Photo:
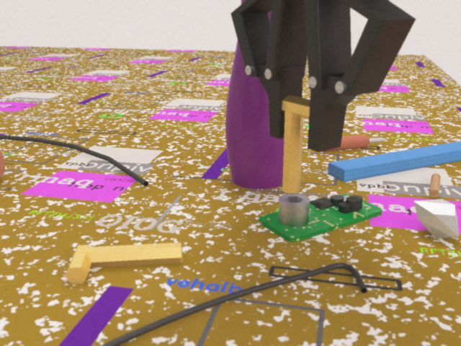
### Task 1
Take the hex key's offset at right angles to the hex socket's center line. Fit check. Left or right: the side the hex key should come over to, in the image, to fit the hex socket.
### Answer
Right

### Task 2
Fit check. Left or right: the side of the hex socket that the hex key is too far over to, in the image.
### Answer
Left

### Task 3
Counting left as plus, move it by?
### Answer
-1.6 mm
